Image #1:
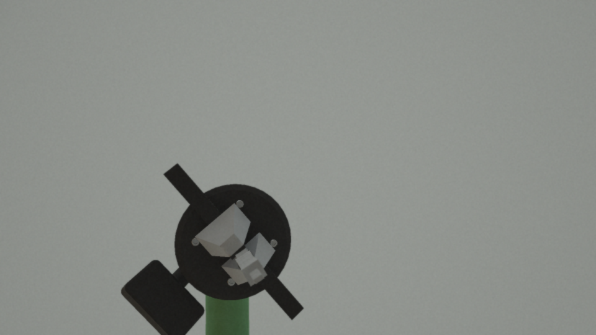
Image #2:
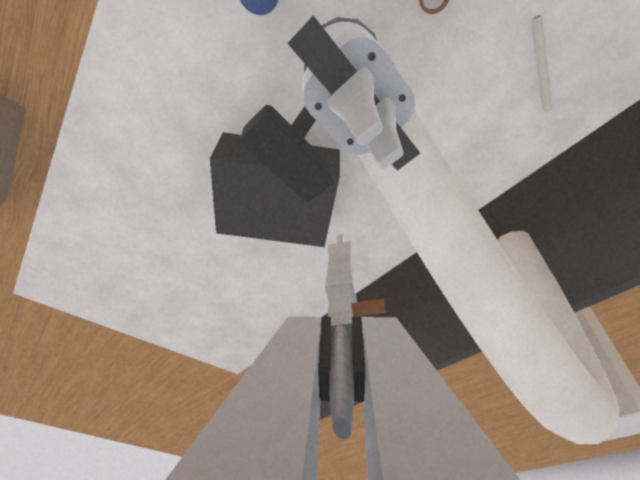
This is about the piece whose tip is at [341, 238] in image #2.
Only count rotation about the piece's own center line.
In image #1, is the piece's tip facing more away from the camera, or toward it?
toward

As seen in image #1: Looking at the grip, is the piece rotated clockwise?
yes
